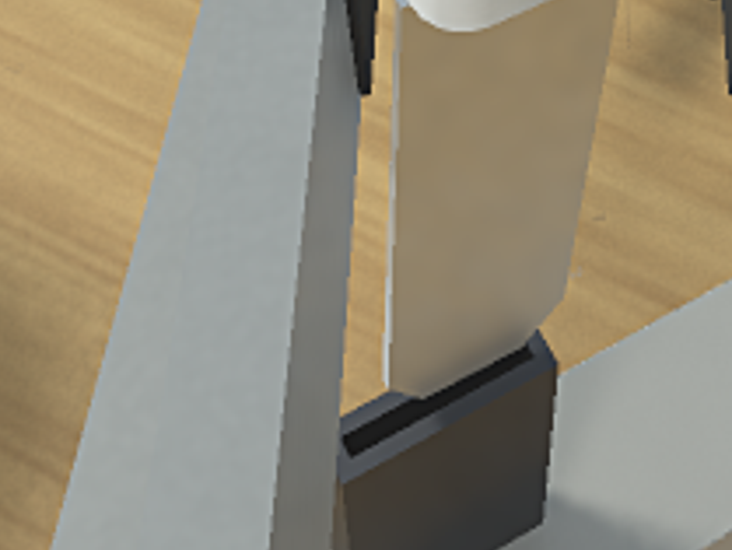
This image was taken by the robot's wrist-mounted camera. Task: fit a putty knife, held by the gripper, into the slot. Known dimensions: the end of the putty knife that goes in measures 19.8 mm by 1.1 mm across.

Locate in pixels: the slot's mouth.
[439, 396]
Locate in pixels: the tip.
[471, 370]
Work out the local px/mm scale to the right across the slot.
9.8
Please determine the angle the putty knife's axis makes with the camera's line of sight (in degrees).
23
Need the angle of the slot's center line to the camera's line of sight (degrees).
22
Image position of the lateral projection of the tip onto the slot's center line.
[439, 391]
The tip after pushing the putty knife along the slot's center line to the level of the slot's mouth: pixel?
[471, 376]
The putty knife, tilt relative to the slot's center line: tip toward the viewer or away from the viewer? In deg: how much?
0°
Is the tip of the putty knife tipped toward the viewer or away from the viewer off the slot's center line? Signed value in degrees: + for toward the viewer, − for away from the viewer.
0
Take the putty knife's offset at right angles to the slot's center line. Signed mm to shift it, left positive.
3 mm
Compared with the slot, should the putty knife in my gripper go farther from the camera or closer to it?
It should go closer to the camera.
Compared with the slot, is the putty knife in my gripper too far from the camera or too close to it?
It's too far from the camera.
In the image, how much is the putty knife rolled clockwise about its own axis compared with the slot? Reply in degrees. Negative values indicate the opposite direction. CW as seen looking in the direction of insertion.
0
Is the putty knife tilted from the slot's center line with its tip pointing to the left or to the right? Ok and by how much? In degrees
2° left
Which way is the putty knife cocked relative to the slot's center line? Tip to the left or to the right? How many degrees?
2° left
